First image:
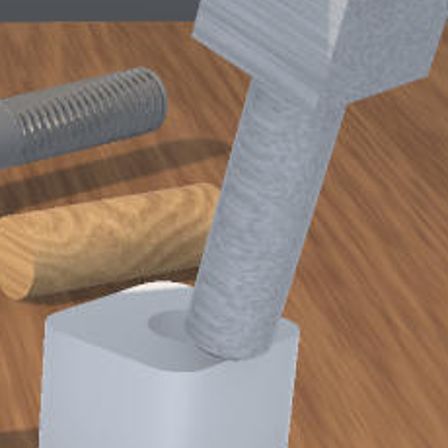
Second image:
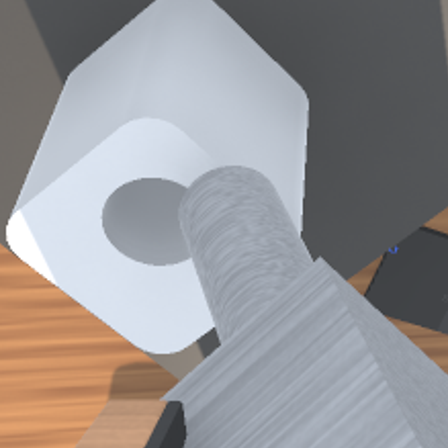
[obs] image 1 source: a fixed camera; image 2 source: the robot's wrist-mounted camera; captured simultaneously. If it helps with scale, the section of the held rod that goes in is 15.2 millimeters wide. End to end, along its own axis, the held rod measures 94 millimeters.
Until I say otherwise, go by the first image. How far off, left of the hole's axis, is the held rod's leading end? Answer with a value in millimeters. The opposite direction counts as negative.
-6

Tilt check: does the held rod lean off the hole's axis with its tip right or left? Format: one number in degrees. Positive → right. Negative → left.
-9

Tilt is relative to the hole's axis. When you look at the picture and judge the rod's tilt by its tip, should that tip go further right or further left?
The tip should go further right.

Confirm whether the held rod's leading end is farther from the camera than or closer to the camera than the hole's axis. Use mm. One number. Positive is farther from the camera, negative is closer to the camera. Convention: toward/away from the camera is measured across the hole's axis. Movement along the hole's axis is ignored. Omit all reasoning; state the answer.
-10

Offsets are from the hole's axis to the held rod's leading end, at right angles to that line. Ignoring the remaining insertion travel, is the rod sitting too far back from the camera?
No.

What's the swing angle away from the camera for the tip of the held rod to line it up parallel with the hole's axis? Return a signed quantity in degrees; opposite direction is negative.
-13

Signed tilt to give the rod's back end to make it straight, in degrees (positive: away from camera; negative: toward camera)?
+13°

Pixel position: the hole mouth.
(193, 325)

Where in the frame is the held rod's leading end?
(226, 339)

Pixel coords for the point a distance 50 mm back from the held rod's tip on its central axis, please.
(302, 79)

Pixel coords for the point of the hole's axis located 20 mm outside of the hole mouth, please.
(203, 215)

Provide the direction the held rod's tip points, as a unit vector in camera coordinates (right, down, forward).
[-0.11, 0.74, 0.66]

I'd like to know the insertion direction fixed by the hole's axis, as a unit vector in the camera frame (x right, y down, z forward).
[0.00, 0.89, 0.45]

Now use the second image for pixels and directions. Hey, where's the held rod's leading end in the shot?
(228, 207)

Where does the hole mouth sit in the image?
(156, 222)

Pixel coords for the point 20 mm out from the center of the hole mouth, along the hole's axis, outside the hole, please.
(138, 299)

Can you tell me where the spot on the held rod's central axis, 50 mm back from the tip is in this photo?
(301, 377)

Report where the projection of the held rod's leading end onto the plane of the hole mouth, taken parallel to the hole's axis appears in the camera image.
(229, 201)

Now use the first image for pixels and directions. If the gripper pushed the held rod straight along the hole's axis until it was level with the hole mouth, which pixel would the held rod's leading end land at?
(225, 349)

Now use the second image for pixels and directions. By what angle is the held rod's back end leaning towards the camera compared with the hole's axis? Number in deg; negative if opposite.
10

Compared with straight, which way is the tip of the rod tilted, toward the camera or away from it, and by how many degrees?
Away from the camera, 10°

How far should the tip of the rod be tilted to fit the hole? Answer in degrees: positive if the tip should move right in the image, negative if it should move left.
+13°

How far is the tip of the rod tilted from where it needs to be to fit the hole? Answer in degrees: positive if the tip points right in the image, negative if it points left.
-13°

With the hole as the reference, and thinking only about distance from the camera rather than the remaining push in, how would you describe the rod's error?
Closer to the camera than the target

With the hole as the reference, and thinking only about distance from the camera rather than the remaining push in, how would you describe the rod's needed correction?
Further from the camera
